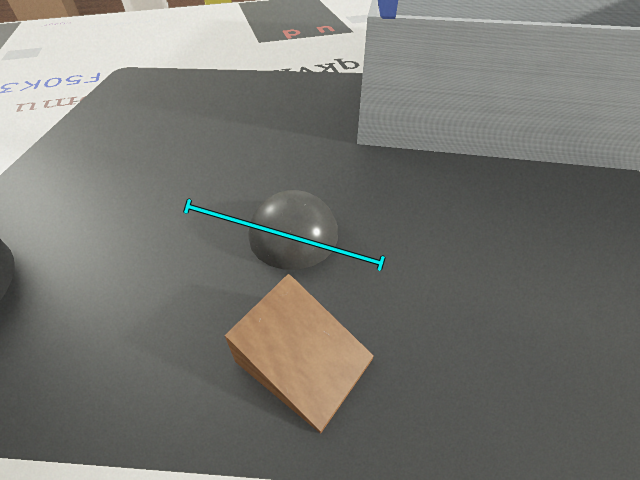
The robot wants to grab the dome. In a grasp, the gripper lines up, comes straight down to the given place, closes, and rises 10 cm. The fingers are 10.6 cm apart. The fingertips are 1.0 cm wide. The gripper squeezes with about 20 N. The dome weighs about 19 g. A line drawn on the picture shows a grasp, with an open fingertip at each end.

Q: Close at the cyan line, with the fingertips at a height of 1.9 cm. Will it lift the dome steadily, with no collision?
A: No
